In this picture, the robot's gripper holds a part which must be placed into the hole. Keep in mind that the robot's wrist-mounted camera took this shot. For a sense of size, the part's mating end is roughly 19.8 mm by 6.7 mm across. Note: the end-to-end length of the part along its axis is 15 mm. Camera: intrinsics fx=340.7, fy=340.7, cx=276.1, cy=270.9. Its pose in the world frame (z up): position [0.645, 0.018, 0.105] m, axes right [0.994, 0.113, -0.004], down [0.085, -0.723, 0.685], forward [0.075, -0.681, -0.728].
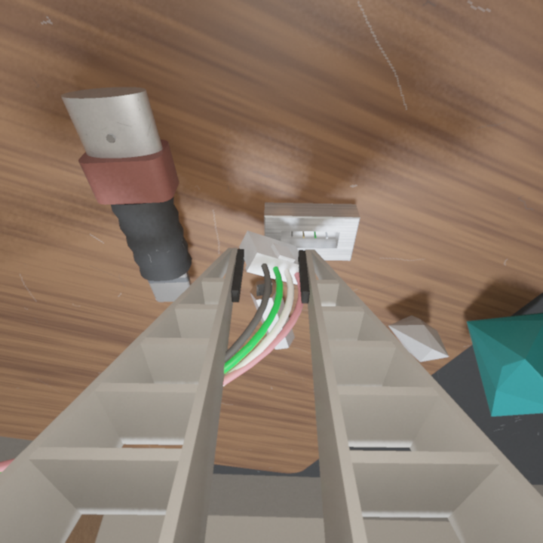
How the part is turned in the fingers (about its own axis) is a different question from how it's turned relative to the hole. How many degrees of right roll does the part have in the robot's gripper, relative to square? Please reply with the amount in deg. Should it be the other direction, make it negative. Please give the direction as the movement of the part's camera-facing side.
28

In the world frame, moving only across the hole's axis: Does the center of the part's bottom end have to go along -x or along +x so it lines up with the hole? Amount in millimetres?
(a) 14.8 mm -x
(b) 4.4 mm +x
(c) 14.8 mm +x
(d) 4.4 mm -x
c

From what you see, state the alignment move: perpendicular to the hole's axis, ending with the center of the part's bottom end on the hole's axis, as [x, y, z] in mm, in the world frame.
[14.8, 1.9, 0.0]

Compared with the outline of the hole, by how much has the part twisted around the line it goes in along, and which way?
Clockwise, 29°.

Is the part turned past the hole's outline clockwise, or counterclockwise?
clockwise

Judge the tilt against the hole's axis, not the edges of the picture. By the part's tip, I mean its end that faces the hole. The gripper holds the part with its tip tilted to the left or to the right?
The tip is tilted to the left.

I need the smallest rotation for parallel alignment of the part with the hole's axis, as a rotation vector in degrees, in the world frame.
[7, -17, 0]

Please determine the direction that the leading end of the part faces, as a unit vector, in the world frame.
[-0.30, -0.12, -0.95]

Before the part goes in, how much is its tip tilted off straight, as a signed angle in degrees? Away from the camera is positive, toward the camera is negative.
+4°

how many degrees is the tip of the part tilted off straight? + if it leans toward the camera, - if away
-4°

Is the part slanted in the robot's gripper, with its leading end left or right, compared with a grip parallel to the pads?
Left

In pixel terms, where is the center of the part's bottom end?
(267, 245)

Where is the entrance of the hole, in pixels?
(309, 240)

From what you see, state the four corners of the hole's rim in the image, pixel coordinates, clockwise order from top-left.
(281, 231), (340, 232), (337, 248), (280, 247)

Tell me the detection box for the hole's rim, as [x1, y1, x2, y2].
[280, 231, 340, 248]

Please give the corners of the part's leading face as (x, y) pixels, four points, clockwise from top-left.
(247, 230), (295, 245), (286, 260), (238, 246)

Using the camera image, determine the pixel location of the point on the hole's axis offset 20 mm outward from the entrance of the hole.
(314, 279)

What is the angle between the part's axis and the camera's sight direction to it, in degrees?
37

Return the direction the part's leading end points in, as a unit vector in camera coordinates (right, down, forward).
[-0.31, -0.59, 0.75]

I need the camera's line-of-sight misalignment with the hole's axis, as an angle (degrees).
38

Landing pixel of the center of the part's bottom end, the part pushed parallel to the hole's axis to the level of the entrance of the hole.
(268, 240)
